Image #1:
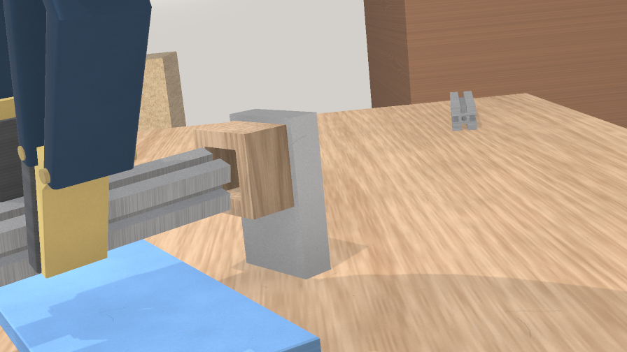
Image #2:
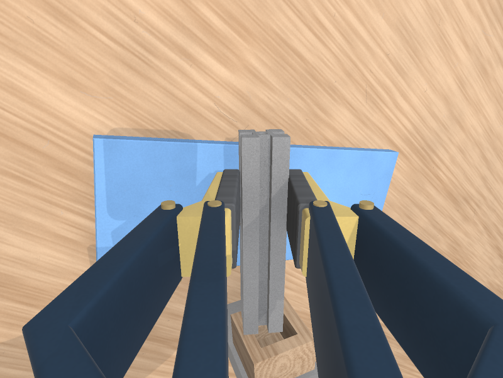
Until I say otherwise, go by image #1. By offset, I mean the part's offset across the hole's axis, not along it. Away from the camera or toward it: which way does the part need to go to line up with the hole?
away

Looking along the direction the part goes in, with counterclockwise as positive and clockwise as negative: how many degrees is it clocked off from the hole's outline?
-16°

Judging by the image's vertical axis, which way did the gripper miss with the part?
Down

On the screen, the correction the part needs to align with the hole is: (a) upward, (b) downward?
(a) upward

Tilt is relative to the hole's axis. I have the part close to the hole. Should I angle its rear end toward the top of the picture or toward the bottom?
Top

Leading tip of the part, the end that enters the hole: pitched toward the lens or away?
Toward the lens

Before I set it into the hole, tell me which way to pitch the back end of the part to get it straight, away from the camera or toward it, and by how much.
Toward the camera by 4°

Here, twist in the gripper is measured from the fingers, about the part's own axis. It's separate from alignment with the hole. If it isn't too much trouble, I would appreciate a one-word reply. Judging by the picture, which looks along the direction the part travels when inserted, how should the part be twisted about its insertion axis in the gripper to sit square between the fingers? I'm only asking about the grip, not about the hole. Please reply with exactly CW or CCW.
CW

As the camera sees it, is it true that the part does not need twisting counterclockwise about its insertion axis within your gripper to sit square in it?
Yes
